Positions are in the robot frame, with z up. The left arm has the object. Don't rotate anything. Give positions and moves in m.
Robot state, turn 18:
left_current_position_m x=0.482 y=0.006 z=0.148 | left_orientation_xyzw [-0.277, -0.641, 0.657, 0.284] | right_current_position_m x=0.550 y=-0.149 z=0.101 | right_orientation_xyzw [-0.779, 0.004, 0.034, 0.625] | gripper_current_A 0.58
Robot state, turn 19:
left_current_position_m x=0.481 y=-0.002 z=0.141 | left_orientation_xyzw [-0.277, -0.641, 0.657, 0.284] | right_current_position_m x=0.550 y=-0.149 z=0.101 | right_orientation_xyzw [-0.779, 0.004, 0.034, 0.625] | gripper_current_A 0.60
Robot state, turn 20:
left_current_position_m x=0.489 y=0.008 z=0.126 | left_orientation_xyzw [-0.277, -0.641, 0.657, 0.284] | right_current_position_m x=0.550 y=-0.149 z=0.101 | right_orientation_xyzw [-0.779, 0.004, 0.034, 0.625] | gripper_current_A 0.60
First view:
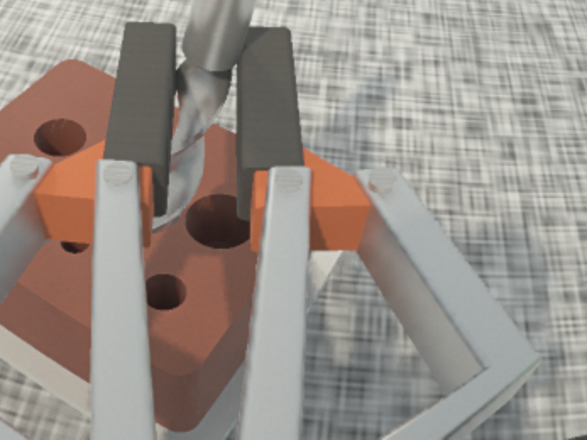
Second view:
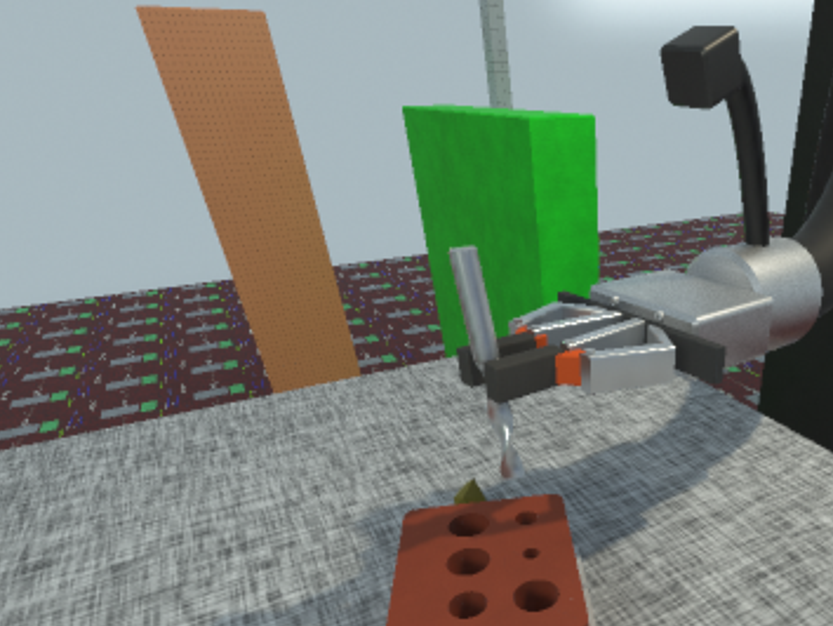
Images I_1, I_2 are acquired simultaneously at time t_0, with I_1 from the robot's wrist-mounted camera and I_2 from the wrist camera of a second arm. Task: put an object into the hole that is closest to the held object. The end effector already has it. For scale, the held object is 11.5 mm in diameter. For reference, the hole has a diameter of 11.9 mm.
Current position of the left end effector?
x=0.489 y=0.008 z=0.126
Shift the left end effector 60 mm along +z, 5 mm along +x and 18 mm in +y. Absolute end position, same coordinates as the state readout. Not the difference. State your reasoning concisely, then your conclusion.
Now at x=0.489 y=0.008 z=0.126
Move by x=0.005 y=0.018 z=0.060
x: 0.489 + 0.005 = 0.494
y: 0.008 + 0.018 = 0.026
z: 0.126 + 0.060 = 0.186
=> x=0.494 y=0.026 z=0.186
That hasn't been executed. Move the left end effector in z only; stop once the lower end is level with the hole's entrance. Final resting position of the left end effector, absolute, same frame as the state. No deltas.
x=0.489 y=0.008 z=0.099
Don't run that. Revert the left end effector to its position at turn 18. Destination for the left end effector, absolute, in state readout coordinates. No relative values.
x=0.482 y=0.006 z=0.148
